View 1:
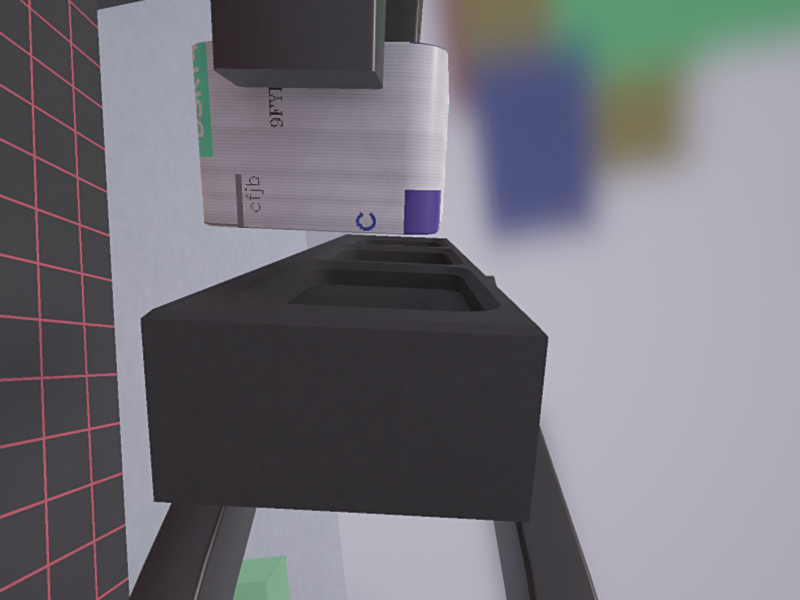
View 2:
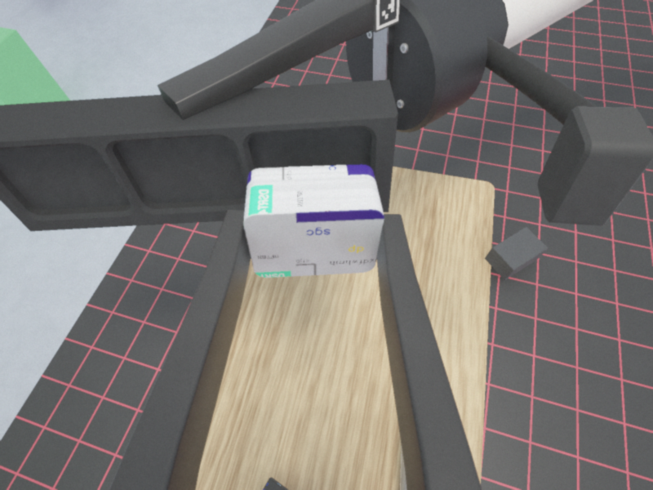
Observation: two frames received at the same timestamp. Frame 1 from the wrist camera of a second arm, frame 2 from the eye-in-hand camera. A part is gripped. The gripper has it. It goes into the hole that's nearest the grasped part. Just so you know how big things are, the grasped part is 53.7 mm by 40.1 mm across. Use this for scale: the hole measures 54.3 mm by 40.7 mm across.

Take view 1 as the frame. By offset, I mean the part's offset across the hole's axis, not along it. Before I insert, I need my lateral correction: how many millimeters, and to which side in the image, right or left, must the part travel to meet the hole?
7 mm, right
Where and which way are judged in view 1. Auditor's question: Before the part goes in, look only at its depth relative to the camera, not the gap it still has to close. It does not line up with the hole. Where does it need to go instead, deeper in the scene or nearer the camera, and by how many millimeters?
Nearer the camera, 2 mm
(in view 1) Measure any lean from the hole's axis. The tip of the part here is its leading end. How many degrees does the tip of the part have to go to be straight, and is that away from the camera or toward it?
3°, toward the camera
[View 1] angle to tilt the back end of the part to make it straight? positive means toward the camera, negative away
-3°
